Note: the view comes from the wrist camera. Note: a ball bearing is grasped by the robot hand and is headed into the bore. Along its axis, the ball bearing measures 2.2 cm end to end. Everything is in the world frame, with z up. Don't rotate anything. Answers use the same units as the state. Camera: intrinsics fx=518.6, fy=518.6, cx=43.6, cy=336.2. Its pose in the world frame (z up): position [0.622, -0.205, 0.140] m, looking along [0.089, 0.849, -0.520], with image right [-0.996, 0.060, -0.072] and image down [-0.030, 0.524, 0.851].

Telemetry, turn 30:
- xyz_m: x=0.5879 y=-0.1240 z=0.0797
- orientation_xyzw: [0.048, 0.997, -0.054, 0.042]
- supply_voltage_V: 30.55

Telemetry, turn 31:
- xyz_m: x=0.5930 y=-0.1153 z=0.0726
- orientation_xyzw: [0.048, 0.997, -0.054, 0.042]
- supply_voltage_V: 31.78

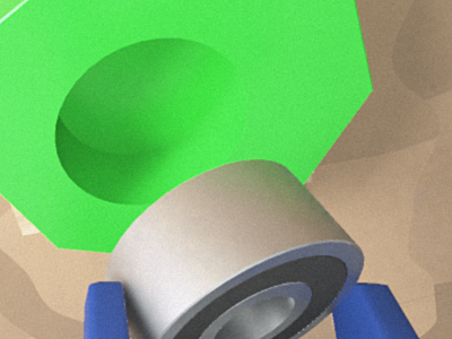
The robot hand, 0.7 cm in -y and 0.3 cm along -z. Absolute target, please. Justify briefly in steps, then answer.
Now at x=0.5930 y=-0.1153 z=0.0726
Move by x=0.0000 y=-0.0070 z=-0.0030
x: 0.5930 + 0.0000 = 0.5930
y: -0.1153 - 0.0070 = -0.1223
z: 0.0726 - 0.0030 = 0.0696
Answer: x=0.5930 y=-0.1223 z=0.0696

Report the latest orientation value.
[0.048, 0.997, -0.054, 0.042]
